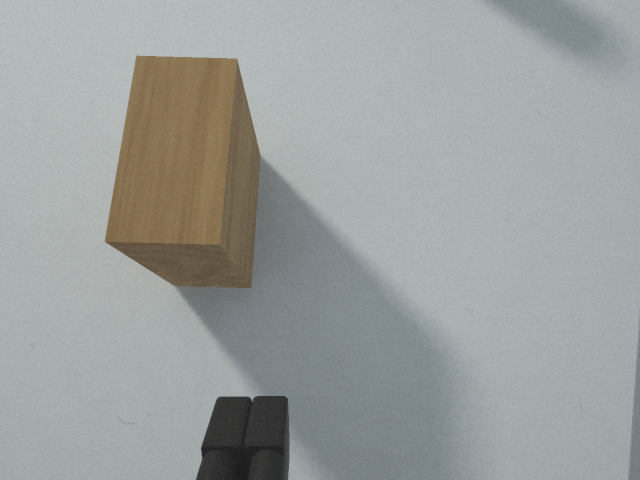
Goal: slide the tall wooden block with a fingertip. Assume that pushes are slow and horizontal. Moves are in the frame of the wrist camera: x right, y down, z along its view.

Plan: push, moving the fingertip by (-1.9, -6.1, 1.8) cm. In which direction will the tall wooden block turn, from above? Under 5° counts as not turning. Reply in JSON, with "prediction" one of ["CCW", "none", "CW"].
{"prediction": "none"}

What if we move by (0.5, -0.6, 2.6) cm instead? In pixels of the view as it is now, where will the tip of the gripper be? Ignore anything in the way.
(279, 380)

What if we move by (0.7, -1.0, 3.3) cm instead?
(284, 364)

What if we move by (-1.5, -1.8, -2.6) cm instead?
(173, 398)

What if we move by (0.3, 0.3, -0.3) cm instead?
(261, 441)

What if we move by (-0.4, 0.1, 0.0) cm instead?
(239, 429)

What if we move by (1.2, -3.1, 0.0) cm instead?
(293, 322)
